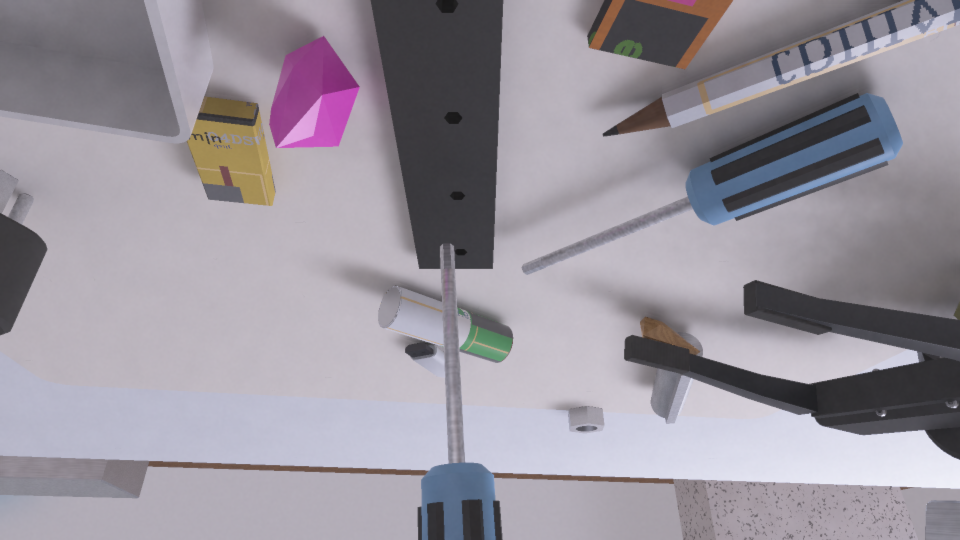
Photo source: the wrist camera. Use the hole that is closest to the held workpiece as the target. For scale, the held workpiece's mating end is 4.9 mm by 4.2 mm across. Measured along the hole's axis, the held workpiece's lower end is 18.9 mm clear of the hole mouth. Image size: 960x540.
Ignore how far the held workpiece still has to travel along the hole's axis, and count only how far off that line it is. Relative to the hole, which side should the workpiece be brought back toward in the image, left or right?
Right
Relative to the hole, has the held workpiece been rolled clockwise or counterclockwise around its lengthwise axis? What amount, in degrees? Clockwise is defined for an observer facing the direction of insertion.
Unclear from this view: somewhere between 11° clockwise and 17° counterclockwise. I'd look again from closer, or from another side.
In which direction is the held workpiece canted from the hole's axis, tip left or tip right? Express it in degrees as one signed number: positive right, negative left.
-4
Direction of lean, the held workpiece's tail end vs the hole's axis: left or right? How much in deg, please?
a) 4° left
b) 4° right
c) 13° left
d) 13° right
b
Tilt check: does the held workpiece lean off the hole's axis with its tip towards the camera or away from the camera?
towards
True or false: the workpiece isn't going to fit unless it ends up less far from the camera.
True
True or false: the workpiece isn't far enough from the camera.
False
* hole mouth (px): [457, 195]
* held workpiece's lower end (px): [446, 245]
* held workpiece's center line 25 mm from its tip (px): [449, 312]
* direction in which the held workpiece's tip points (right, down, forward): [-0.07, -0.89, 0.45]
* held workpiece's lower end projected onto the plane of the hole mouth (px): [448, 201]
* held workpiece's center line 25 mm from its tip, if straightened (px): [444, 310]
